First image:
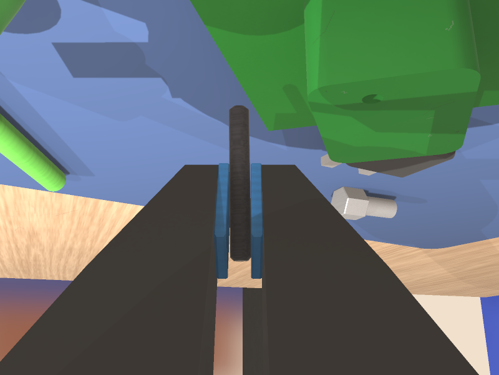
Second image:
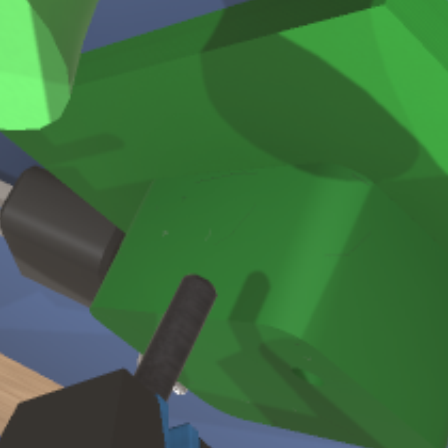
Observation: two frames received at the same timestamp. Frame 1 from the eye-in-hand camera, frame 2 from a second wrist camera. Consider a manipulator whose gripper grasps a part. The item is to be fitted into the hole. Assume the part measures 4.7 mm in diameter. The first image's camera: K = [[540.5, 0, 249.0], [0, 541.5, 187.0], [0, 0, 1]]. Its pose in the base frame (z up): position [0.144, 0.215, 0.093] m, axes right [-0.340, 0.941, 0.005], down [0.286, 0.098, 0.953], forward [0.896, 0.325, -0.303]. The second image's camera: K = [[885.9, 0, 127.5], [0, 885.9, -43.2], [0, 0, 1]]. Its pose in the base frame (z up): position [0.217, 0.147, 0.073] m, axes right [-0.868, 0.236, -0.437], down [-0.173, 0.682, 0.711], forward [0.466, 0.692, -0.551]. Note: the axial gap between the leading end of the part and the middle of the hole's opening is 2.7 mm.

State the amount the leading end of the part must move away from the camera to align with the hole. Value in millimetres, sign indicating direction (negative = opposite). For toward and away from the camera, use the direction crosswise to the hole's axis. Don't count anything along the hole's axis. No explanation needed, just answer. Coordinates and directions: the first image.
5.0
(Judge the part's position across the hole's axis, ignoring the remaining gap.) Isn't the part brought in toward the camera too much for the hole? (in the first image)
Yes
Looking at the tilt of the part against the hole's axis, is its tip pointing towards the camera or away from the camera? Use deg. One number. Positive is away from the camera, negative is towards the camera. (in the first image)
-4
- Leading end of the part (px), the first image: [238, 107]
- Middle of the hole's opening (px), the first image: [372, 99]
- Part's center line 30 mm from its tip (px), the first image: [240, 235]
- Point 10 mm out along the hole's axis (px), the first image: [375, 138]
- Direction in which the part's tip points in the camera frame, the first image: [-0.02, -0.97, 0.23]
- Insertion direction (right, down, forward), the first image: [-0.01, -0.95, 0.30]
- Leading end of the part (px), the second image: [202, 281]
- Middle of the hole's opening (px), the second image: [307, 377]
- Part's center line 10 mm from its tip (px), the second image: [165, 357]
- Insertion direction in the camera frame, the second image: [0.44, -0.71, 0.55]
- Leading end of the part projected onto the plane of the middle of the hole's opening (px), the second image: [211, 261]
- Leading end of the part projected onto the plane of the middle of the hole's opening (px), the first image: [238, 97]
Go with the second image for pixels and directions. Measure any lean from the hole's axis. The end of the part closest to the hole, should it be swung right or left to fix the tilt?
It should be swung left.
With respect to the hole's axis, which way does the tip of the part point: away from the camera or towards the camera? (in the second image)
Towards
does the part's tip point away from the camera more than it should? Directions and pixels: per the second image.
no
